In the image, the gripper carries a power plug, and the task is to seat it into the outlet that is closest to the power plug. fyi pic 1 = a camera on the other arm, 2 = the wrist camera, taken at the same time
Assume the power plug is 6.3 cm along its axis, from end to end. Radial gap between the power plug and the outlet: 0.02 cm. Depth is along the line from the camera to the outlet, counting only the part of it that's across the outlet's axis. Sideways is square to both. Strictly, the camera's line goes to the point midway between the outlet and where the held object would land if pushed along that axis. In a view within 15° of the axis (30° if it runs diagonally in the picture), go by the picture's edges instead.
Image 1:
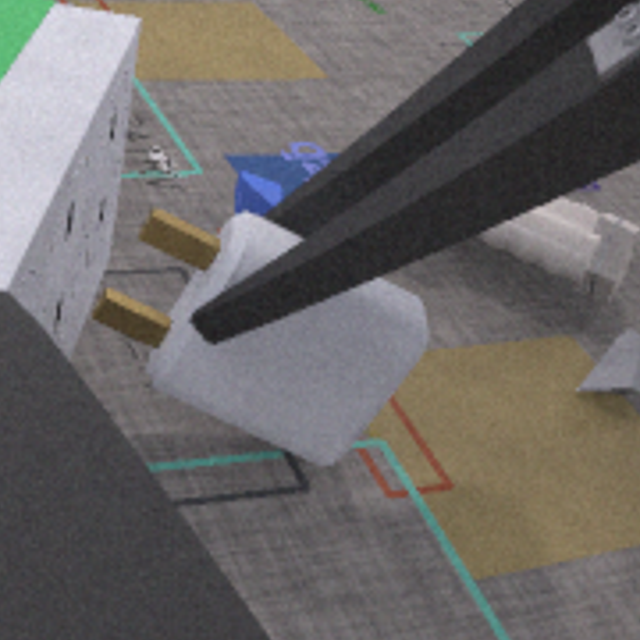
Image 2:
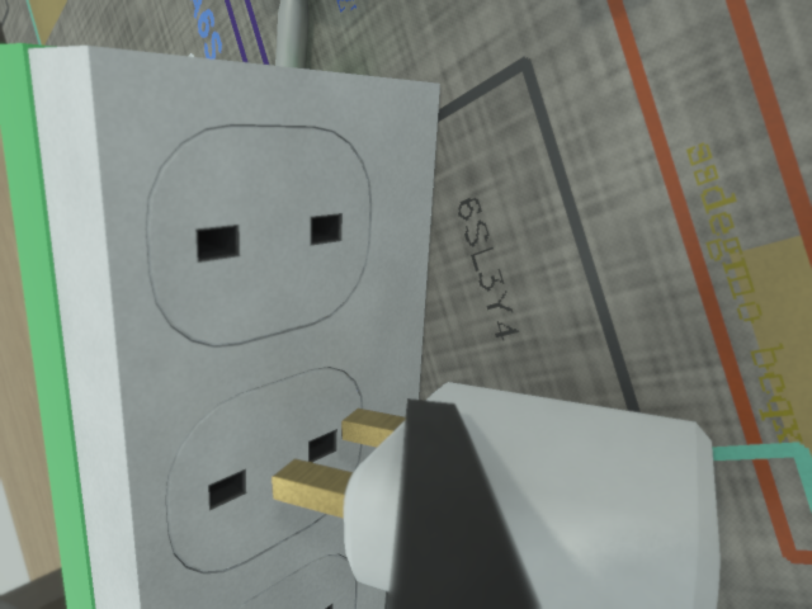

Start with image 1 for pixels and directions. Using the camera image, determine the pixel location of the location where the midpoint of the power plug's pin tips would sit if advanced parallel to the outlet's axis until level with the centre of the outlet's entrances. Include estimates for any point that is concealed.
(72, 253)

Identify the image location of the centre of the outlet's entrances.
(64, 268)

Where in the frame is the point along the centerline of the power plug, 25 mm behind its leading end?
(227, 314)

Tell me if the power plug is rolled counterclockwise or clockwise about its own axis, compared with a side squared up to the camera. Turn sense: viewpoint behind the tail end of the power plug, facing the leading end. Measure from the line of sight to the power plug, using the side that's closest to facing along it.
counterclockwise

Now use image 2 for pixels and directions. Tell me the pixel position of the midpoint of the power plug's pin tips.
(317, 447)

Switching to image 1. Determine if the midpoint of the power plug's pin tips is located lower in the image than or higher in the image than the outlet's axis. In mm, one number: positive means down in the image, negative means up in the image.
-3.5

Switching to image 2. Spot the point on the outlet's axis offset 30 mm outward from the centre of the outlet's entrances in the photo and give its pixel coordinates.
(390, 543)

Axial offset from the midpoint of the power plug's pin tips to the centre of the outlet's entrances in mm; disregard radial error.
10.3 mm

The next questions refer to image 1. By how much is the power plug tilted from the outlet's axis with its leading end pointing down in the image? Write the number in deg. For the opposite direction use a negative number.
-13

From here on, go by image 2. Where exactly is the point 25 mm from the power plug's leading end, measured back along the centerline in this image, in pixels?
(449, 477)

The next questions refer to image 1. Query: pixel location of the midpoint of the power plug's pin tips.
(120, 263)

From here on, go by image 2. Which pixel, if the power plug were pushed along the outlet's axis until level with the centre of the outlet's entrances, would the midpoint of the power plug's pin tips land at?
(282, 426)

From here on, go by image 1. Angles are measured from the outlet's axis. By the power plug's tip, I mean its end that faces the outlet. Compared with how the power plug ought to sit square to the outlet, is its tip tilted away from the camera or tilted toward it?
Toward it

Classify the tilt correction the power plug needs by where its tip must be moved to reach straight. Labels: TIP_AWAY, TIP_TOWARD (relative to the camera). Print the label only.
TIP_AWAY

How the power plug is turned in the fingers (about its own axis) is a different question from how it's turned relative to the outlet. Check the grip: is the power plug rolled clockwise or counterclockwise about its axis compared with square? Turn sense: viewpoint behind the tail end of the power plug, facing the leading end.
clockwise

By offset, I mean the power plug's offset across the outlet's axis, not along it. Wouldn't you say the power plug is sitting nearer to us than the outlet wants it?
No

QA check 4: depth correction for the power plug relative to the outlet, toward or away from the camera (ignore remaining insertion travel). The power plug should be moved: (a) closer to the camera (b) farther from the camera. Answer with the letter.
a

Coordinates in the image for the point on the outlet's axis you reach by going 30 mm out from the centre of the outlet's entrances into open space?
(210, 300)

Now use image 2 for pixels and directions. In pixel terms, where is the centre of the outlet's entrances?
(278, 466)

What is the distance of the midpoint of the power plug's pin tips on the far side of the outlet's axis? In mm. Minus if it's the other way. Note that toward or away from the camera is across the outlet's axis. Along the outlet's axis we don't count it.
-5.1

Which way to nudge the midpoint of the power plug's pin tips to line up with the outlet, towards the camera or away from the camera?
away

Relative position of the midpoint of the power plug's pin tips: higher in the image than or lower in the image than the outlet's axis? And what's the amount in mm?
6.5 mm higher

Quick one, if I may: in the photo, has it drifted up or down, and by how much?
Up, 6.5 mm
